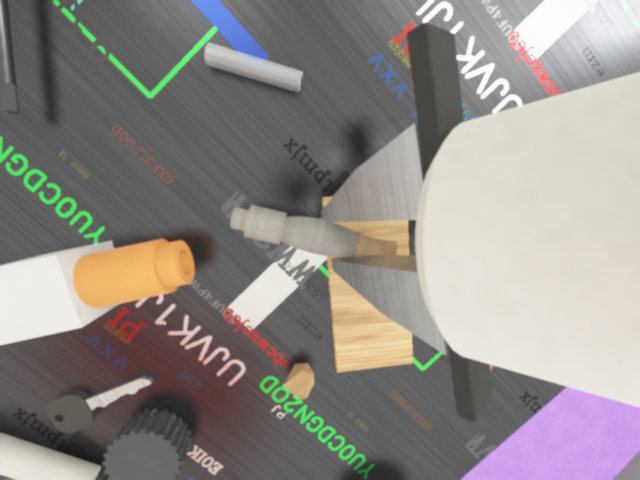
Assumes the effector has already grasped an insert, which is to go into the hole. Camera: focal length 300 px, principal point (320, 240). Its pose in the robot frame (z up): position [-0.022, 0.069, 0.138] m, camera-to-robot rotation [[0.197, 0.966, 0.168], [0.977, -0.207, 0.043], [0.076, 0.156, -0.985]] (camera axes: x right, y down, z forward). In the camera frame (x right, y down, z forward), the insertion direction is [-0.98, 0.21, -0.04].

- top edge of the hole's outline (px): (182, 249)
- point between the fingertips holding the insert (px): (331, 239)
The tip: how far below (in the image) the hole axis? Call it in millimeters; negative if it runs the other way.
-13.2
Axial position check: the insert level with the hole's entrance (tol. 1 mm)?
no
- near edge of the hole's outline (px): (179, 263)
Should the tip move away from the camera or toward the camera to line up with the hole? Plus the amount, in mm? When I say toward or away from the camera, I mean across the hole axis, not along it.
toward, 3.2 mm
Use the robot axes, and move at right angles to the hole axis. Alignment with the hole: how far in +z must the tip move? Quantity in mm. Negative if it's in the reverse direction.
+4.4
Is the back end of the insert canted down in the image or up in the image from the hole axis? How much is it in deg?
down, 24.6°
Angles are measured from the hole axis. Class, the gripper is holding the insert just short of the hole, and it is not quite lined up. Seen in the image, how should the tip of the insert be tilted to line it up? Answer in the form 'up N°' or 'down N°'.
down 24.6°
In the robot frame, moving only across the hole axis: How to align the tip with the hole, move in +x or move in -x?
+x
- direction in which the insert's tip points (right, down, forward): [-0.97, -0.22, -0.09]
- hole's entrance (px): (185, 261)
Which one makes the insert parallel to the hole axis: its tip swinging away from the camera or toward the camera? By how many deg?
away, 1.3°
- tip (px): (233, 217)
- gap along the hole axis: 21.6 mm
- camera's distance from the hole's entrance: 12.9 cm
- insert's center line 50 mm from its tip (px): (353, 244)
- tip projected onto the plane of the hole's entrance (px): (180, 228)
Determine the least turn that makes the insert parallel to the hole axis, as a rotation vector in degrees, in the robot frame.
[-1, 0, 25]
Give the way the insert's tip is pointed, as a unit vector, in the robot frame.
[-0.42, -0.91, -0.02]
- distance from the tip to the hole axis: 13.6 mm
